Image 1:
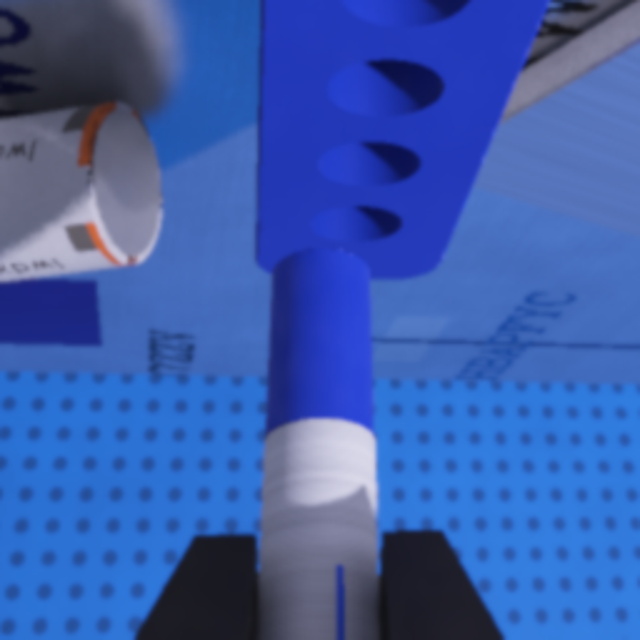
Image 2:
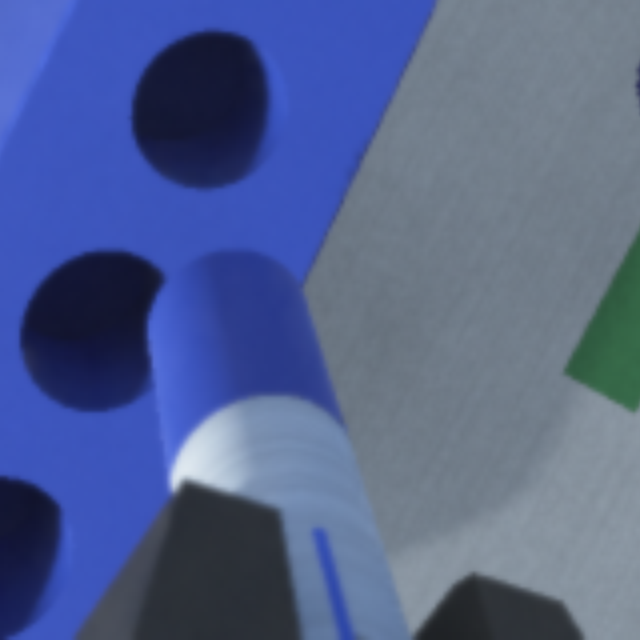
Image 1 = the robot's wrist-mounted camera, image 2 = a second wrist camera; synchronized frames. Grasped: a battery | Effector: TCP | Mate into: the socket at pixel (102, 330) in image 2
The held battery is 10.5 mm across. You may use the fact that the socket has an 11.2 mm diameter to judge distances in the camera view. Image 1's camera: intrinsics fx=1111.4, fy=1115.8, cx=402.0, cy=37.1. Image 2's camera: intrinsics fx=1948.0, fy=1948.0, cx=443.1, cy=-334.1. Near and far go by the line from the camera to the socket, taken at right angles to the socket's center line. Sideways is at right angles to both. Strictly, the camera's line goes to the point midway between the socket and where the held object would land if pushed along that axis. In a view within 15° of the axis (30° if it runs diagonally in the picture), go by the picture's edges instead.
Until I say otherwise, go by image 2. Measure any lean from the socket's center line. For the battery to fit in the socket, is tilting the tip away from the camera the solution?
Yes

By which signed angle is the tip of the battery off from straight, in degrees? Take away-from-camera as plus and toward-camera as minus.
-7°

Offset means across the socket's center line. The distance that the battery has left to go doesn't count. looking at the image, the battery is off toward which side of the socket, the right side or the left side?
the right side

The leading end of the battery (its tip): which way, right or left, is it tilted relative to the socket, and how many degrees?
Right, 9°

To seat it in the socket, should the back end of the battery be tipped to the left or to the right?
right

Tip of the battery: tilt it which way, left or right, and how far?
9° to the left
